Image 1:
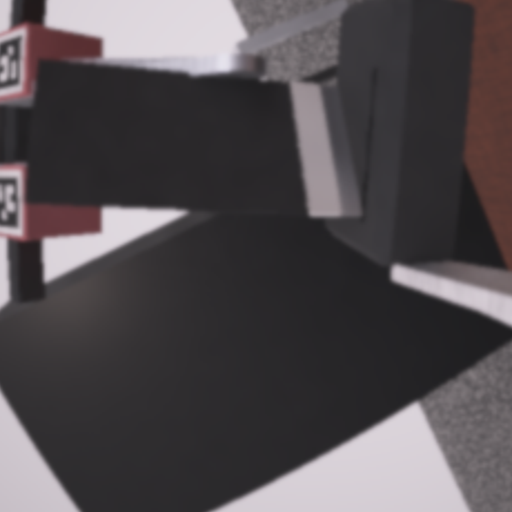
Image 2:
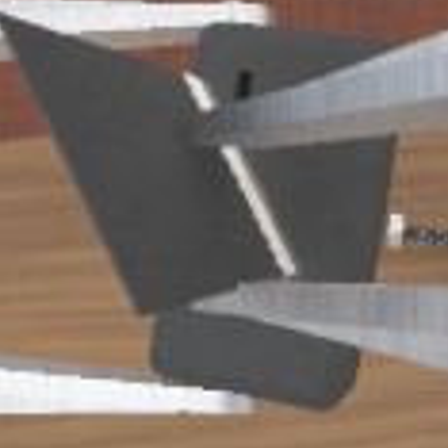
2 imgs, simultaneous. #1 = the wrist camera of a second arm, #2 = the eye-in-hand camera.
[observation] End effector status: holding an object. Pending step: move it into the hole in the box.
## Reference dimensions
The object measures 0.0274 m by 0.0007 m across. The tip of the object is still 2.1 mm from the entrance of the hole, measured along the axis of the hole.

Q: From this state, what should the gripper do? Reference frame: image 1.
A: Roll the object 36° clockwise, as seen from its back end. Move the object 4 mm nearer to the camera. Then slide it straight in.

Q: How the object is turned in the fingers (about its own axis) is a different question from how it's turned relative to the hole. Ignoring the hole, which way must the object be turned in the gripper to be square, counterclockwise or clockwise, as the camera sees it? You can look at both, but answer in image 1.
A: It must be turned clockwise in the gripper.

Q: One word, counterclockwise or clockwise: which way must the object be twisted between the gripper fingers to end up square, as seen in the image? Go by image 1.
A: clockwise
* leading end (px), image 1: (348, 148)
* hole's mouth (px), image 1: (368, 146)
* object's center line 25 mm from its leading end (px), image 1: (218, 138)
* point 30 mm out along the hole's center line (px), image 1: (205, 140)
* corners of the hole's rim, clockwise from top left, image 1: (372, 69), (376, 69), (363, 223), (359, 221)
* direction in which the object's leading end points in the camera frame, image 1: [0.92, 0.06, 0.39]
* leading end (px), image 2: (253, 175)
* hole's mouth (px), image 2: (229, 178)
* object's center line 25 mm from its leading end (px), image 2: (193, 169)
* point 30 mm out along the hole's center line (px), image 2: (155, 163)
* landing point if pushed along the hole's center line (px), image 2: (257, 176)
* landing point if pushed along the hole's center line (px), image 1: (358, 148)
